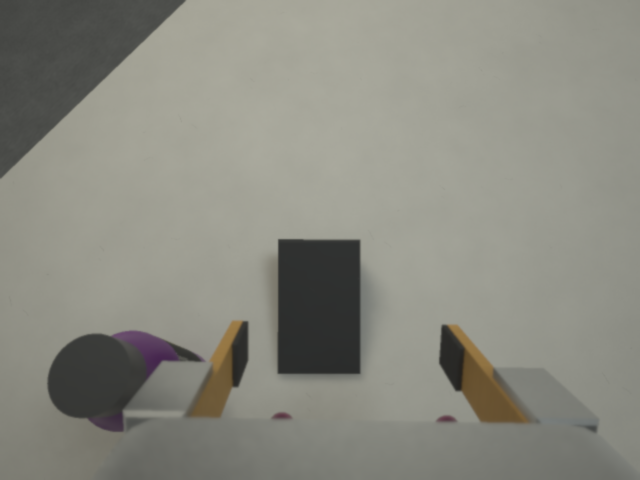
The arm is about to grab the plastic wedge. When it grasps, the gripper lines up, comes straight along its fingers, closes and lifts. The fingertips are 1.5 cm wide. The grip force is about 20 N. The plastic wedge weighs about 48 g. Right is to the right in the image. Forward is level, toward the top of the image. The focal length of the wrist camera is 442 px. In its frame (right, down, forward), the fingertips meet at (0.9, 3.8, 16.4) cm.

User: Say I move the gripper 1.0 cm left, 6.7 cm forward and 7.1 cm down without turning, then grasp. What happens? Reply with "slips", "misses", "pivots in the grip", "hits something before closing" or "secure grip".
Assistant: secure grip

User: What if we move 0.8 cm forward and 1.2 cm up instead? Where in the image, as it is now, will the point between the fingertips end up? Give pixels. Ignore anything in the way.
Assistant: (345, 315)

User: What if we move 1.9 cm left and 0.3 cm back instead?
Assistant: (293, 351)

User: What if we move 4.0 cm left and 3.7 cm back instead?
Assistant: (228, 452)

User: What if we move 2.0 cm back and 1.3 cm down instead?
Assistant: (343, 400)

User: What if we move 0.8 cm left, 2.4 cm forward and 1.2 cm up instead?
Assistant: (324, 270)

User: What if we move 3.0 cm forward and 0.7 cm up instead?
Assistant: (343, 261)

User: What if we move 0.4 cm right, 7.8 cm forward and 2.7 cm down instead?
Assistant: (345, 187)

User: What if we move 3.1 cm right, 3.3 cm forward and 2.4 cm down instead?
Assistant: (408, 275)
